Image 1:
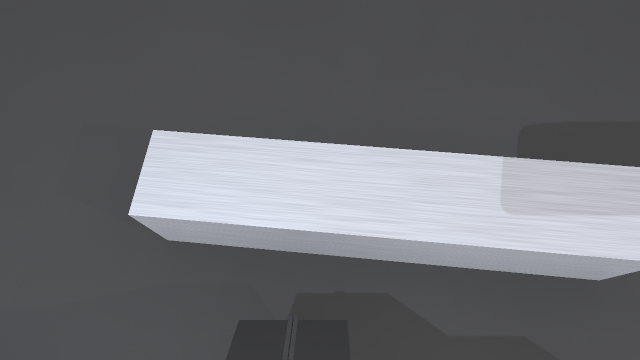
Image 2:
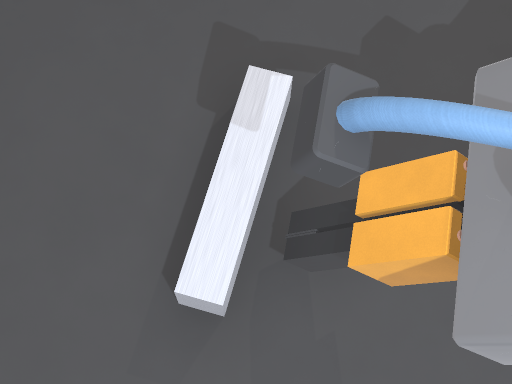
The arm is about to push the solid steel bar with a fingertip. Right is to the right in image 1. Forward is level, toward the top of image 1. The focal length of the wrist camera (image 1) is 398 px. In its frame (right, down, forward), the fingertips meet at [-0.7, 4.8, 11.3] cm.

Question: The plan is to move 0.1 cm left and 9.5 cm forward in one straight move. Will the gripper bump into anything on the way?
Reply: Yes.

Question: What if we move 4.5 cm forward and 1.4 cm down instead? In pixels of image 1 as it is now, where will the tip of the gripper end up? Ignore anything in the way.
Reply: [301, 213]
